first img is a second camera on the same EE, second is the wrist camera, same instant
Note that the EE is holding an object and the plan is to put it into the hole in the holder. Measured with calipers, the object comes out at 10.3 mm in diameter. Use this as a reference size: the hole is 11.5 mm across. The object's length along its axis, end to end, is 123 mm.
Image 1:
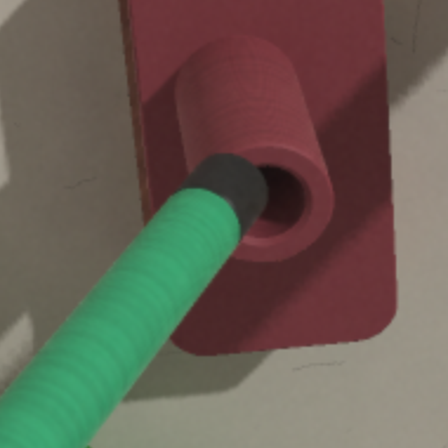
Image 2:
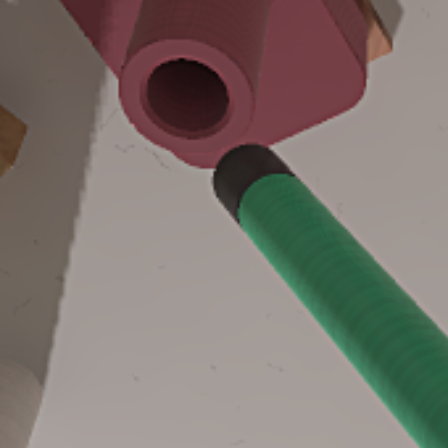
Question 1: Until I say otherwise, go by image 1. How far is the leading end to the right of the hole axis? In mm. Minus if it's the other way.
-3.6

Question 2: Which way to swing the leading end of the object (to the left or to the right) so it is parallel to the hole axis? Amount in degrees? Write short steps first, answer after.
Leading end at [232, 185]
50 mm back along its center line: [84, 370]
If it were straight, that would be at [279, 403]
The difference has a component of 183.8 px to the left
At about 9.22 px/mm, that's 183.8 / 9.22 = 19.9 mm
Its tail end leans asin(19.9 / 50) = 23° that way, so its leading end points to the right
=> 23° left

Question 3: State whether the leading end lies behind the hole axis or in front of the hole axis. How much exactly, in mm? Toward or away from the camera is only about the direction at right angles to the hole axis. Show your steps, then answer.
Image 1: leading end at [232, 185], hole at [264, 205]
Image 2: leading end at [246, 176], hole at [187, 98]
Let g be the gap along the axis, d the offset away from image 1's camera, and s the offset to the right in image 1
s ≈ -3.6 mm
In image 1 it looks -3.4 mm out along the axis: 0.49 g + 0.87 d + 0.01 s = -3.4
In image 2 it looks 8.1 mm out along the axis: 0.49 g - 0.54 d + 0.69 s = 8.1
Solving: g = 10.7 mm, d = -9.9 mm
=> 9.9 mm in front

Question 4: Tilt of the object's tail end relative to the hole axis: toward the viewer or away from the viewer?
Toward

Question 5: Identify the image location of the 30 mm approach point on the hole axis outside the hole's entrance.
[293, 320]

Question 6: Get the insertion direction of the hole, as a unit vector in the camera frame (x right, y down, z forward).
[0.07, -0.45, 0.89]

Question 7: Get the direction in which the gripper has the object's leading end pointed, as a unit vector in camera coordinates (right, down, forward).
[0.48, -0.39, 0.78]

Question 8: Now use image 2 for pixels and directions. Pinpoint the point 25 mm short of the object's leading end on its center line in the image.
[309, 248]

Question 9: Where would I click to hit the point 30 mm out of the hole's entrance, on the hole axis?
[161, 212]

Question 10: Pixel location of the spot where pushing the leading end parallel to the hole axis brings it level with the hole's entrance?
[252, 137]

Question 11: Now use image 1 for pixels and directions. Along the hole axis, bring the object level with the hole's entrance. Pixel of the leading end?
[223, 148]
